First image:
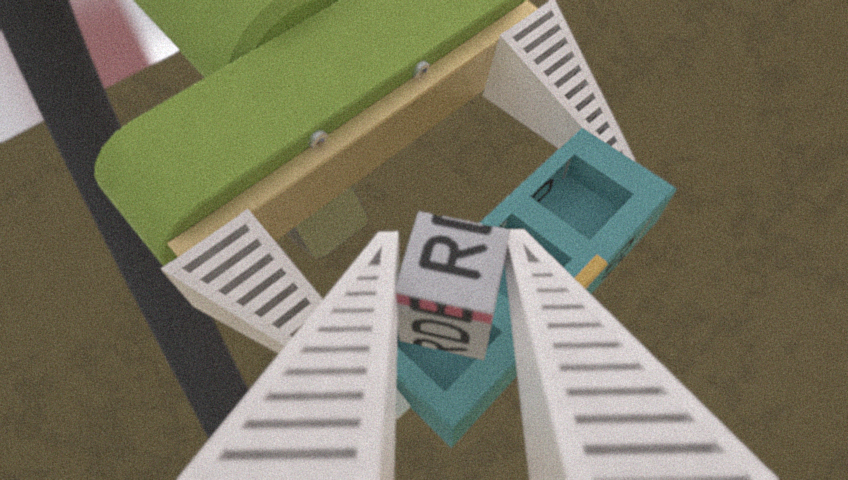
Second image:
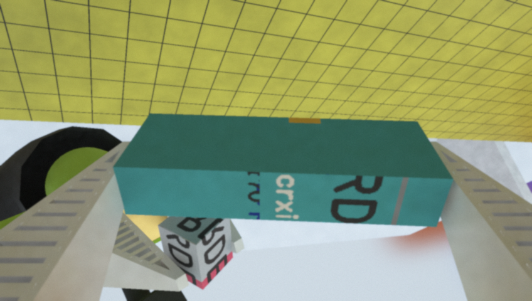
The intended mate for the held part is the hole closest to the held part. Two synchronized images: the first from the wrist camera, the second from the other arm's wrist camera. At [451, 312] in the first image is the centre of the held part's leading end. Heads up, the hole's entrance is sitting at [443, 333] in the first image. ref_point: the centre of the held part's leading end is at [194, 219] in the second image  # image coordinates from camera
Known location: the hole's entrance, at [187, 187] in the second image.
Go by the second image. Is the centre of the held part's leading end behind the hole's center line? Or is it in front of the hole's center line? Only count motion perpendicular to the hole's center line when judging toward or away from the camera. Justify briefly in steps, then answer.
The second image: leading end at [194, 219], hole at [187, 187]
The first image: leading end at [451, 312], hole at [443, 333]
Let g be the gap along the axis, d the offset away from the second image's camera, and s the offset to the right in the second image
s ≈ 0.6 mm
In the second image it looks 10.3 mm out along the axis: 0.79 g - 0.61 d = 10.3
In the first image it looks 4.0 mm out along the axis: 0.36 g - 0.8 d + 0.48 s = 4.0
Solving: g = 14.5 mm, d = 1.9 mm
So: Behind
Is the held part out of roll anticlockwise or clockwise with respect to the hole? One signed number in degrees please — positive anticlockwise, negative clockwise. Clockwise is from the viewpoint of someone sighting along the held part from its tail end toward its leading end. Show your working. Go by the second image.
Across its leading end, its midline runs from [176, 234] to [210, 205]
Matched to the hole, that would run from [188, 237] to [199, 203]
So it's rolled about 30° anticlockwise
So: 30
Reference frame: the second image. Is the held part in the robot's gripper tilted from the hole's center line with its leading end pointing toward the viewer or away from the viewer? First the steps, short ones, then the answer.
Leading end at [194, 219]
20 mm back along its center line: [200, 262]
If it were straight, that would be at [199, 261]
The difference has a component of 1.2 px toward the viewer
At about 2.24 px/mm, that's 1.2 / 2.24 = 0.5 mm
Its tail end leans asin(0.5 / 20) = 1° that way, so its leading end points away from the viewer
So: Away
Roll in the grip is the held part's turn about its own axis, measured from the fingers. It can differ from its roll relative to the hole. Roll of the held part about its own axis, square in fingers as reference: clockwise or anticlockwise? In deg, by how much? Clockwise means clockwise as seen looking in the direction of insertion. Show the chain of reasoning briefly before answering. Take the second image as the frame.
Across its leading end, its midline runs from [176, 234] to [210, 205]
Square in the fingers, that would run from [171, 231] to [214, 208]
So it's rolled about 15° clockwise
So: Clockwise, 15°
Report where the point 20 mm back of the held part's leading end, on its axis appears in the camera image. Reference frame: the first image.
[453, 260]
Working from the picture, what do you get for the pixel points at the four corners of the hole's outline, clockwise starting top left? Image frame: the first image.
[383, 334], [441, 279], [502, 331], [445, 392]
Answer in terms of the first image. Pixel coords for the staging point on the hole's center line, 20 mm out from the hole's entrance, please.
[444, 293]
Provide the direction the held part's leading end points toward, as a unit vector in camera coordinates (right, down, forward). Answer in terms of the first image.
[0.02, 0.53, 0.85]
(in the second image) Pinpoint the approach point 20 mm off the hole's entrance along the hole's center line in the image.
[194, 236]
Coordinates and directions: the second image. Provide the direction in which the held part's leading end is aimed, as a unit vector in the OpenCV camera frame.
[-0.01, -0.85, -0.52]
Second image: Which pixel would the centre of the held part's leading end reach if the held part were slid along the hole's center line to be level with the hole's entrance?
[189, 183]
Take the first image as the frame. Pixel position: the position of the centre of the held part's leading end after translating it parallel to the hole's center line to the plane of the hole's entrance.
[449, 339]
